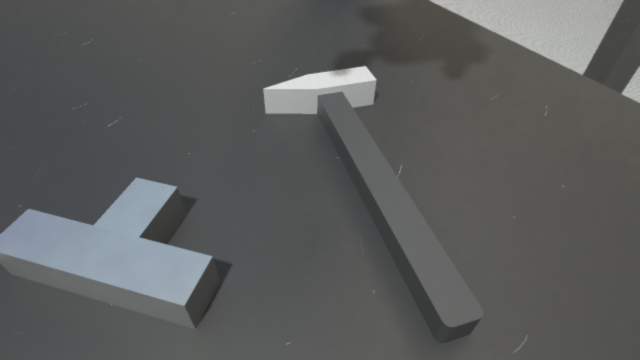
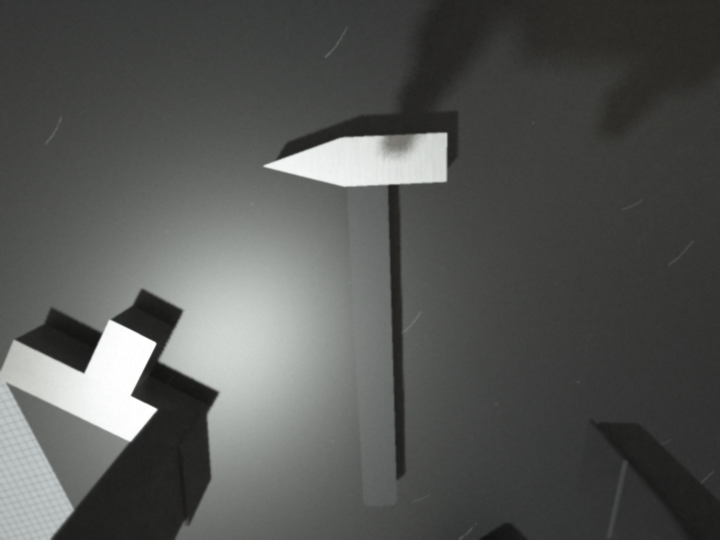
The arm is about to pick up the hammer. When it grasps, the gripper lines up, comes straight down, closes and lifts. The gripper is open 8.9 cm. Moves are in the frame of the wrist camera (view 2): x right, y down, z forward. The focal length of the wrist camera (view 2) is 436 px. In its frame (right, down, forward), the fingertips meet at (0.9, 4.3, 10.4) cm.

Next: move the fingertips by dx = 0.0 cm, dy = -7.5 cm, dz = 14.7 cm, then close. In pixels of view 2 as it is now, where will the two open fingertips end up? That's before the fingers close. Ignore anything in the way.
(297, 212) and (451, 217)

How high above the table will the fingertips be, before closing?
0.8 cm

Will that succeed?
Yes

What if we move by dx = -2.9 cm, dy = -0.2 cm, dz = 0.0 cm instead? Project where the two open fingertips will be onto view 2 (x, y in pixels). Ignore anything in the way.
(87, 433) and (459, 444)
